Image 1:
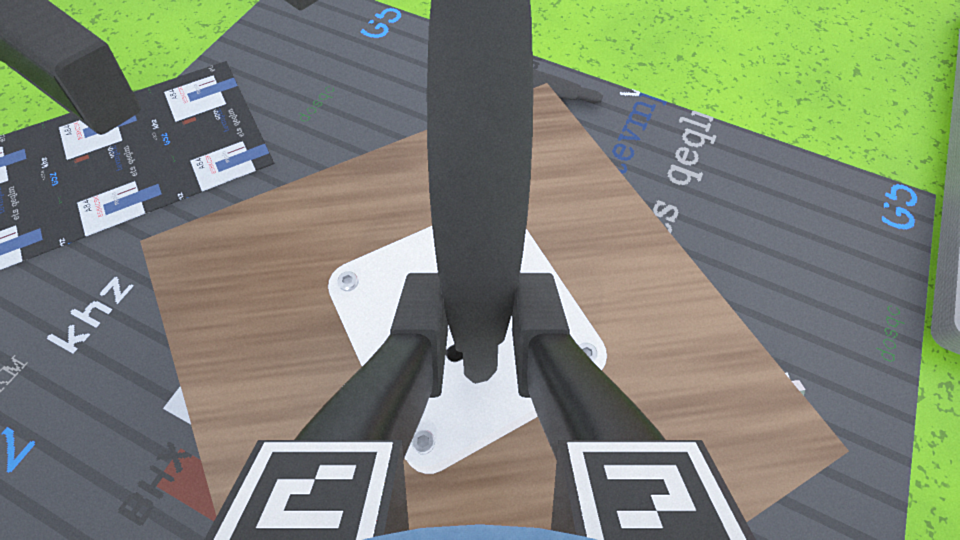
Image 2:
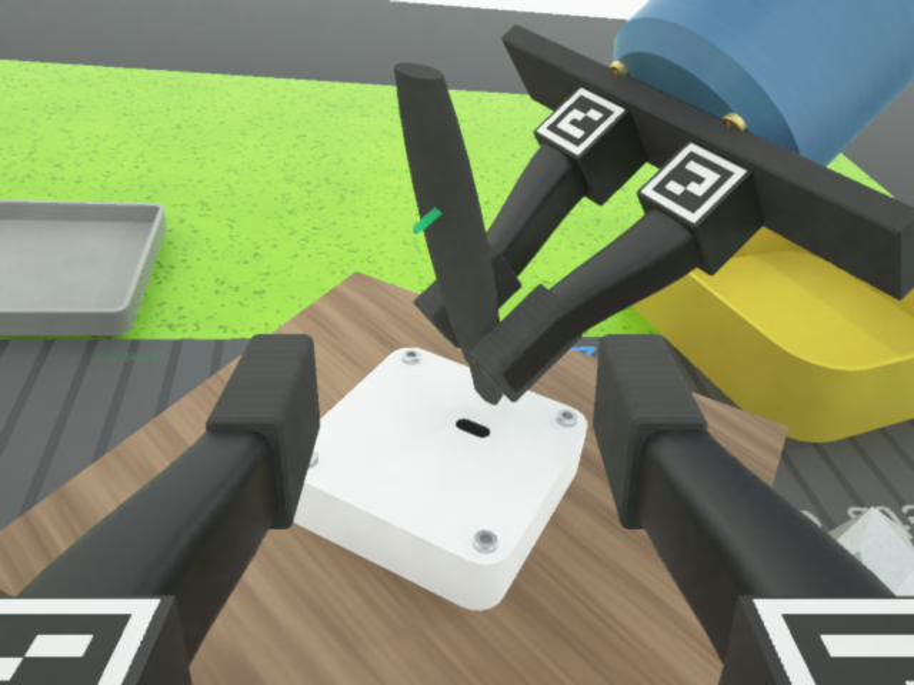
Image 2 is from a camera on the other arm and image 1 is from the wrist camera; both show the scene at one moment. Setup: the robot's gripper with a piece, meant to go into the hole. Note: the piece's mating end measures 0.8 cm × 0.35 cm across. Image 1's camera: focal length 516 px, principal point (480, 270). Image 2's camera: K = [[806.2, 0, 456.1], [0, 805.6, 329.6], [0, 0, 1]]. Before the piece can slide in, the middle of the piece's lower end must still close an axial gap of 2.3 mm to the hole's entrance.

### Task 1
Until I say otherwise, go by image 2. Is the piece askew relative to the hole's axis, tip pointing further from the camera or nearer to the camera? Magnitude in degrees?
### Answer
13 degrees further

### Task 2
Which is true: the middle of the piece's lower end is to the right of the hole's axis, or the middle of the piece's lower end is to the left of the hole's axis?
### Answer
right

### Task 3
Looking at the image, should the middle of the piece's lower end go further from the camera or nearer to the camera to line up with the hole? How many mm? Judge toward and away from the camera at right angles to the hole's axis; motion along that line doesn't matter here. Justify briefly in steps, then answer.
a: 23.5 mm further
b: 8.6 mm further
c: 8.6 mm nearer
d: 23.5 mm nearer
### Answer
Image 2: tip at (490, 400), hole at (472, 428)
Image 1: tip at (480, 379), hole at (463, 349)
Let g be the gap along the axis, d the offset away from image 2's camera, and s the offset to the right in image 2
s ≈ 3.3 mm
In image 2 it looks 7.3 mm out along the axis: 0.76 g + 0.65 d - 0.01 s = 7.3
In image 1 it looks -7.1 mm out along the axis: 0.32 g - 0.65 d - 0.69 s = -7.1
Solving: g = 2.3 mm, d = 8.6 mm
=> c

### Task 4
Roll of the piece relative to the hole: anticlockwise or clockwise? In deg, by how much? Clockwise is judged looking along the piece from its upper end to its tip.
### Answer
13 degrees clockwise

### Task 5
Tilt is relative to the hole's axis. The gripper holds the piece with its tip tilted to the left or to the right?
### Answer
The tip is tilted to the right.

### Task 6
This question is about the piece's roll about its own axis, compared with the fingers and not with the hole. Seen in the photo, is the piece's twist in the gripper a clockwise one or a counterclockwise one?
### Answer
It's a counterclockwise twist.

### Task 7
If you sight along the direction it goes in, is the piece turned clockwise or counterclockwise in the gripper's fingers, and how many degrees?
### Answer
Counterclockwise, 16 degrees
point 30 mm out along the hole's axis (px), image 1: (461, 299)
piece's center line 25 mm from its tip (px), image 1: (480, 308)
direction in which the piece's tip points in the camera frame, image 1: [0.00, 0.72, 0.69]
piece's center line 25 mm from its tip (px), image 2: (475, 329)
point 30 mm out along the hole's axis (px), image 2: (487, 324)
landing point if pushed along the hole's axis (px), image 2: (489, 407)
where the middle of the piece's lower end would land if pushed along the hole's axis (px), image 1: (480, 381)

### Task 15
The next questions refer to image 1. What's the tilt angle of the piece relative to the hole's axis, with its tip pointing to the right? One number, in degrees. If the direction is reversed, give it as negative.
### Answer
1

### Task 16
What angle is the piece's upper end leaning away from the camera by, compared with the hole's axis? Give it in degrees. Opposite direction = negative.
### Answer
19

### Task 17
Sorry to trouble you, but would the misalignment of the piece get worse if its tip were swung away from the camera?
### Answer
No
